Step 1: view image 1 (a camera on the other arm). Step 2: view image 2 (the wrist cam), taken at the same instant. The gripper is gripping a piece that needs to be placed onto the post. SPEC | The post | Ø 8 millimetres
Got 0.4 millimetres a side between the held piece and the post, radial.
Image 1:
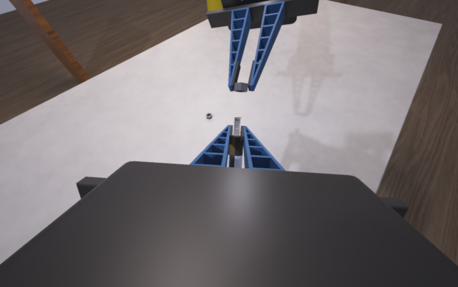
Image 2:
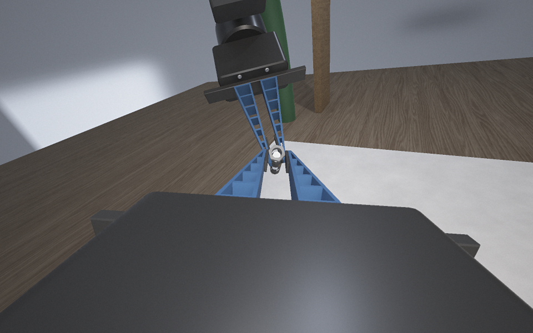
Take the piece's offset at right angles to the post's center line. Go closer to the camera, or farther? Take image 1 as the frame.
Closer.
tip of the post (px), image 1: [237, 116]
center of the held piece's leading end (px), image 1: [240, 91]
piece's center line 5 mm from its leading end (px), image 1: [241, 85]
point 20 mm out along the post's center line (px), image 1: [238, 95]
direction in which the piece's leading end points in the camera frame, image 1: [-0.06, 0.99, 0.12]
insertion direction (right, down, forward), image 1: [-0.06, 0.99, 0.12]
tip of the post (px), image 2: [276, 155]
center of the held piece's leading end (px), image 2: [276, 154]
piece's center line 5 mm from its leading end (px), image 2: [276, 153]
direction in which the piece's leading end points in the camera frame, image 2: [0.04, 0.14, 0.99]
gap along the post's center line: 25.0 mm
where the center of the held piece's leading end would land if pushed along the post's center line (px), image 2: [276, 159]
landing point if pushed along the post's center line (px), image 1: [239, 117]
